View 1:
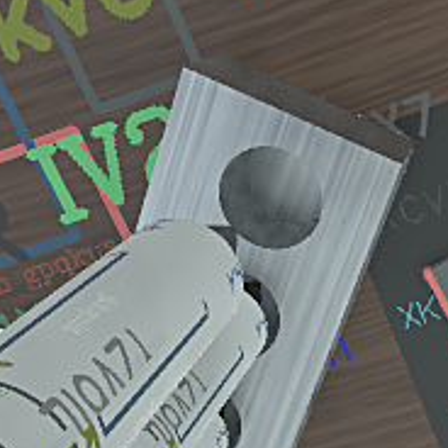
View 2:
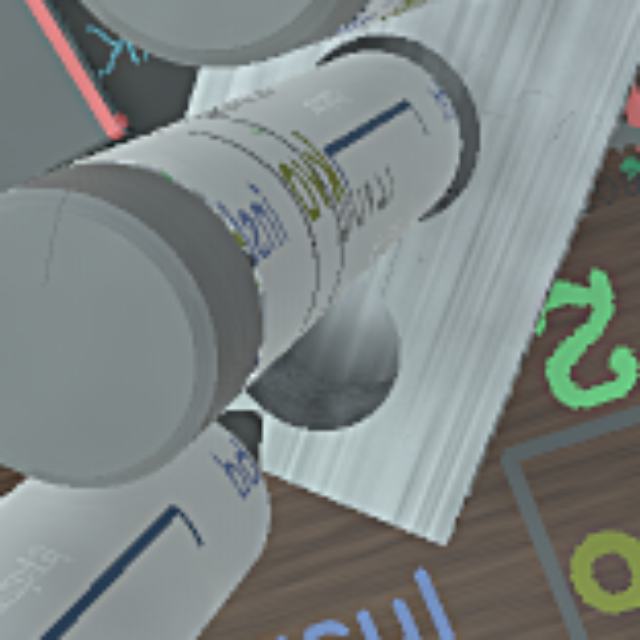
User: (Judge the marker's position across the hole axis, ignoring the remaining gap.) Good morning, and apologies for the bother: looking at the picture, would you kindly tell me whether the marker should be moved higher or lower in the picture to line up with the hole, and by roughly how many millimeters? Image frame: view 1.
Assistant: Lower, by 0.8 mm

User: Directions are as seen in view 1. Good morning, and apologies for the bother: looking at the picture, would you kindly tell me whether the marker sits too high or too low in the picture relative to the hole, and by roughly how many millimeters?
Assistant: Too high, by 0.8 mm
